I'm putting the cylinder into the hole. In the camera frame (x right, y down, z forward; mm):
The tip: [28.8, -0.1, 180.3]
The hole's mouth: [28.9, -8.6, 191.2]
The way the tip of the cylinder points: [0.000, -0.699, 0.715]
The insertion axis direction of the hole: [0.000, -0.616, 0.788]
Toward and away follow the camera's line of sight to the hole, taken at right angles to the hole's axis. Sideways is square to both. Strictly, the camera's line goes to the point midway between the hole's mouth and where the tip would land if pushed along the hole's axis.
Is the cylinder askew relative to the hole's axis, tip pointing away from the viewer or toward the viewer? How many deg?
6 deg toward

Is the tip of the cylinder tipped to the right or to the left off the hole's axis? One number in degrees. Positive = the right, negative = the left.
2

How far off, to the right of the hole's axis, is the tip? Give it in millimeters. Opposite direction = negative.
-0.1
